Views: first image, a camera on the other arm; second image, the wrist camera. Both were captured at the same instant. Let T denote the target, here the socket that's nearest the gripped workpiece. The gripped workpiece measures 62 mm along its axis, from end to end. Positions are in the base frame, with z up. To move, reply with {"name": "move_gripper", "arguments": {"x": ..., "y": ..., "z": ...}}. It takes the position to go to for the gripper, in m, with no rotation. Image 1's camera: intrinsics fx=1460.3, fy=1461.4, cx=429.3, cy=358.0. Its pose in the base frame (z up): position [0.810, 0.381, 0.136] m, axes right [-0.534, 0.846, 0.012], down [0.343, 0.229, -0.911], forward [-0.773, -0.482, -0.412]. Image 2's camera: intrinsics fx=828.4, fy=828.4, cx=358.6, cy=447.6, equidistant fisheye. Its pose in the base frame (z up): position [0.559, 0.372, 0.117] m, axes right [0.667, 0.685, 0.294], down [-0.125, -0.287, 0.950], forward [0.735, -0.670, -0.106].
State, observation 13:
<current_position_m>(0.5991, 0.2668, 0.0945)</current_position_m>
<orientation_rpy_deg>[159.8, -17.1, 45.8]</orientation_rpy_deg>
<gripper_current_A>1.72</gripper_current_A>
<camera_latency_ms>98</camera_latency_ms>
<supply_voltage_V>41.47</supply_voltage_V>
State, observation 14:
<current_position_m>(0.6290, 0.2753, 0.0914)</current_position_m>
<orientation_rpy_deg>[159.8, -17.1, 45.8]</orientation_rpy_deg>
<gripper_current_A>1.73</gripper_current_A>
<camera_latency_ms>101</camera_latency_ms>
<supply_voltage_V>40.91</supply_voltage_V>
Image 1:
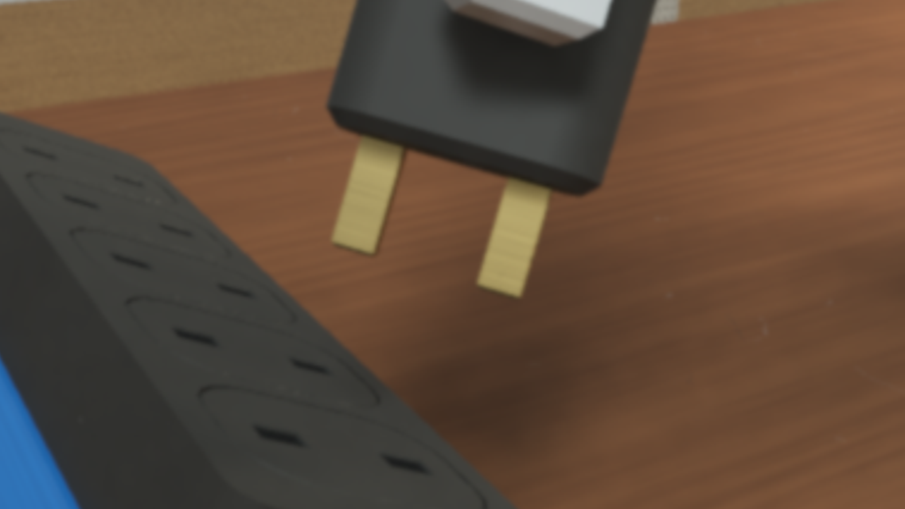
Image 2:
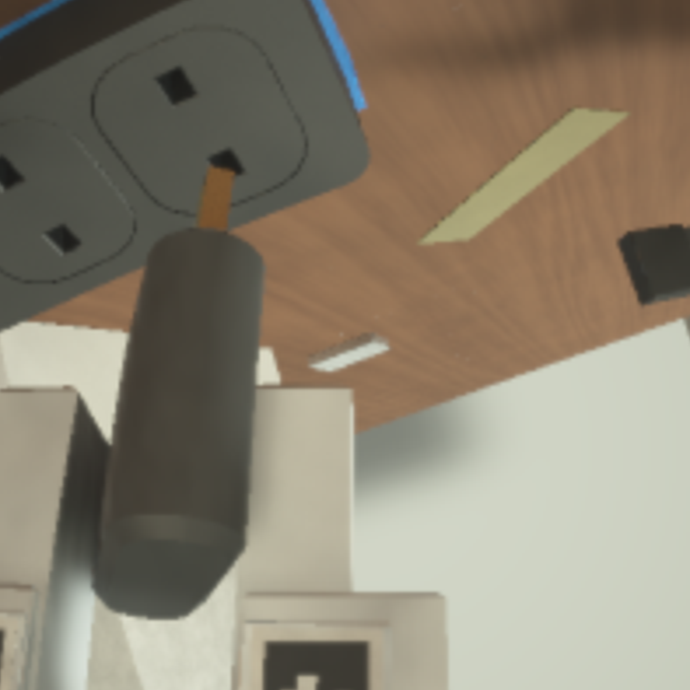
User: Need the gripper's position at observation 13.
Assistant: (0.5991, 0.2668, 0.0945)

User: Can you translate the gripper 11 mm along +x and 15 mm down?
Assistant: {"name": "move_gripper", "arguments": {"x": 0.6400, "y": 0.2753, "z": 0.0764}}

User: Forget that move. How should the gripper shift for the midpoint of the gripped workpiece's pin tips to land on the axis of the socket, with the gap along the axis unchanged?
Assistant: {"name": "move_gripper", "arguments": {"x": 0.6308, "y": 0.2752, "z": 0.0921}}
